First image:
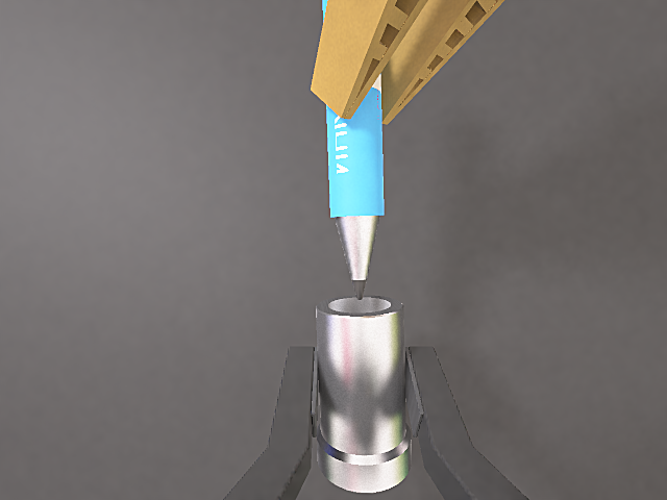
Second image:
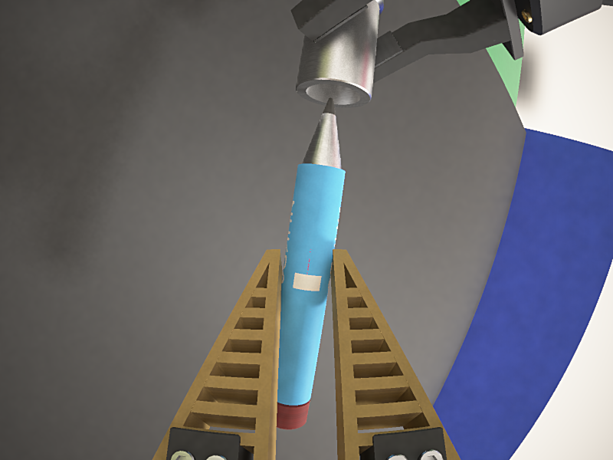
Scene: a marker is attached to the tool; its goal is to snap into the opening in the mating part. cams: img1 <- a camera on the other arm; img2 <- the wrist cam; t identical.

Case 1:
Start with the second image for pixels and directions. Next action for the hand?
It's lined up and straight, so push it straight in.
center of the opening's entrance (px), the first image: x=359, y=304
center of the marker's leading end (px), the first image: x=359, y=299
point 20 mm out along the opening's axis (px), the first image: x=357, y=240
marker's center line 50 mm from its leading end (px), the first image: x=354, y=135
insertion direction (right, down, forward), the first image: [0.04, 1.00, 0.08]
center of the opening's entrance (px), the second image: x=333, y=94
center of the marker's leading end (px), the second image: x=331, y=98
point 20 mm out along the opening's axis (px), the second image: x=326, y=148
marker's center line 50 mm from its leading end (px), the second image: x=311, y=238
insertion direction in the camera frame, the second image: [0.14, -0.99, -0.04]
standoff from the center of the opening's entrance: 2 mm
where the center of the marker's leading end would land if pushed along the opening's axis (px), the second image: x=331, y=94
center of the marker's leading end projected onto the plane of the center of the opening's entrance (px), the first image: x=359, y=303
